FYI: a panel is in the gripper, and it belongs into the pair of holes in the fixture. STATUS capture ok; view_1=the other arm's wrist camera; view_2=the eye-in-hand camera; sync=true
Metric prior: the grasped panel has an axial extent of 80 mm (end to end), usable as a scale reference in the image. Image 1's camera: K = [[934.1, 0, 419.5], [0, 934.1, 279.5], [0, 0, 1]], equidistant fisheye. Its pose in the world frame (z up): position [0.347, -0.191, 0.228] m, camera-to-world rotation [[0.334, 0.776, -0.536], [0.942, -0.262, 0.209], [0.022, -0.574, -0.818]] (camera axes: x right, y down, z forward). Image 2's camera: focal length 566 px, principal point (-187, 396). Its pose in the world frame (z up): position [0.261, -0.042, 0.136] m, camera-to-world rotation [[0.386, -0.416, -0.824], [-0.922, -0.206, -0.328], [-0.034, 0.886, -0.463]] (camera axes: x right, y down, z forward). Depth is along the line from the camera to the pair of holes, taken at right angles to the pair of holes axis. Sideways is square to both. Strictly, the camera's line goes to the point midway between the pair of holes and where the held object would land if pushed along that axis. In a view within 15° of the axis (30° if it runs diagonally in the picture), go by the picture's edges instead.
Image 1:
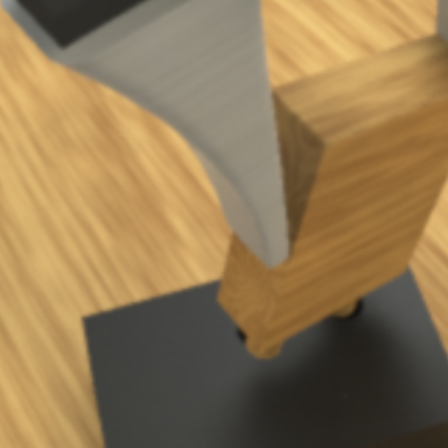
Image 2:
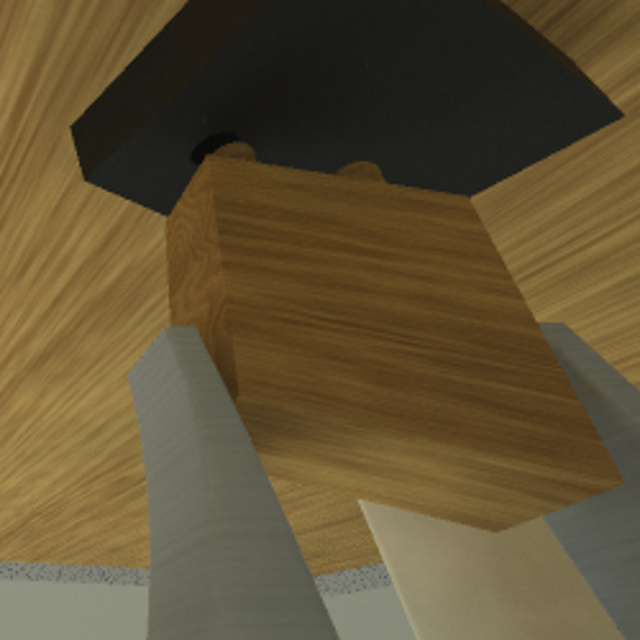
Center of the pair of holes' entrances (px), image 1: (300, 317)
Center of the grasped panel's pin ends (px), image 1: (301, 324)
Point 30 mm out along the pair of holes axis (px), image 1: (290, 248)
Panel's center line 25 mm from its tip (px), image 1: (322, 262)
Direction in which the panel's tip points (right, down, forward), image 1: [-0.30, 0.62, 0.72]
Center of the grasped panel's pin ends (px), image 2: (290, 167)
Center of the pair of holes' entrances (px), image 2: (250, 168)
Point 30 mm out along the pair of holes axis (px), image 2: (295, 264)
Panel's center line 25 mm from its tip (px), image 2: (309, 237)
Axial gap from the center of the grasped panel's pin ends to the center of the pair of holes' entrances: 6.2 mm
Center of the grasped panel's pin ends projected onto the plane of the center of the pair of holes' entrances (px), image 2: (281, 149)
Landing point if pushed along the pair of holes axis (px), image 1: (303, 337)

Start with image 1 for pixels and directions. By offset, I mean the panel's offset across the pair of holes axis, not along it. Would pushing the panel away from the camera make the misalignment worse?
No

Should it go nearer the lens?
No

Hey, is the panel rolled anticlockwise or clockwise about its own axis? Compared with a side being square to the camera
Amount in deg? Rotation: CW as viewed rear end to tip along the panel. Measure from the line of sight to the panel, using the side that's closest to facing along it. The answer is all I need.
Clockwise, 35°

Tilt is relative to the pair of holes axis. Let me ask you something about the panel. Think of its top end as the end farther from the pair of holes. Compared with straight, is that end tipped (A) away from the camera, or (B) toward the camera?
A

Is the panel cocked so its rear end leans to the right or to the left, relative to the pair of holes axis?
Right

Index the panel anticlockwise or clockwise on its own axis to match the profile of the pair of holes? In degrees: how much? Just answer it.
Clockwise, 24°

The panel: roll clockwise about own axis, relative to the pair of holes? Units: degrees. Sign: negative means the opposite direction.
-24

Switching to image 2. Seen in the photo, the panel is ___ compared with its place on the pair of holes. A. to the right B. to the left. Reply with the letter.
A

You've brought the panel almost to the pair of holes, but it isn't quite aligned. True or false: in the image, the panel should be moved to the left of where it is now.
True
